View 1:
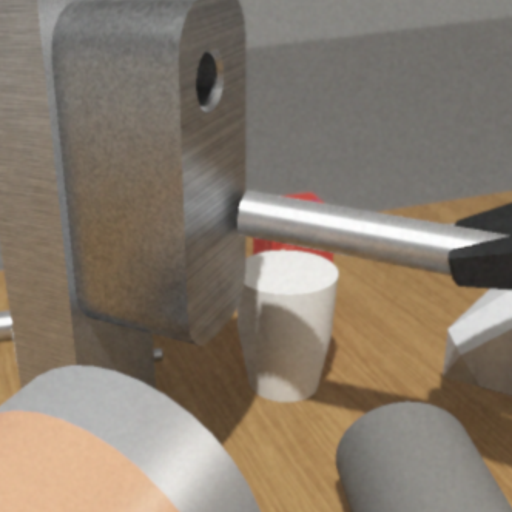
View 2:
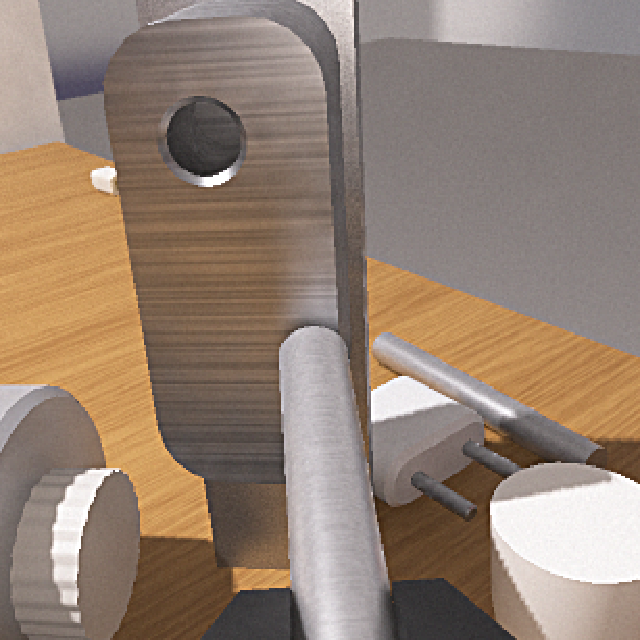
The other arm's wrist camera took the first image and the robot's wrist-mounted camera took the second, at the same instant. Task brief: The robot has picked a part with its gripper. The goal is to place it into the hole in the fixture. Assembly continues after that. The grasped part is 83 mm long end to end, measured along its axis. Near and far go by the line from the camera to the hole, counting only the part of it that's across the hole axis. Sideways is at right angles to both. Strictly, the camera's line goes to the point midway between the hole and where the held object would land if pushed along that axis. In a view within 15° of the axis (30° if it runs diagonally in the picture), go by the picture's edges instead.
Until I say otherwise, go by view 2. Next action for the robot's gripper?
Tilt the part's back end 10 degrees left and 2 degrees closer to the camera, pivoting on its tip. Shift the part 26.8 mm left and 25.1 mm closer to the camera. Then push it straight in.
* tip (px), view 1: (243, 212)
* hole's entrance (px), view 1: (210, 79)
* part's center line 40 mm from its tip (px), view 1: (425, 246)
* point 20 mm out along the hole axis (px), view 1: (306, 83)
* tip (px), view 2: (313, 354)
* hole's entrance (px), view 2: (201, 141)
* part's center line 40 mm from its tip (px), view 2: (337, 563)
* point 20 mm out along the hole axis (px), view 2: (165, 184)
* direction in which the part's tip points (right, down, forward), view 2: [-0.03, -0.51, 0.86]
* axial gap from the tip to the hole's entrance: 1.1 mm
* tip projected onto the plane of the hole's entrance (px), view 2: (313, 351)
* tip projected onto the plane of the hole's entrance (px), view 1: (239, 212)
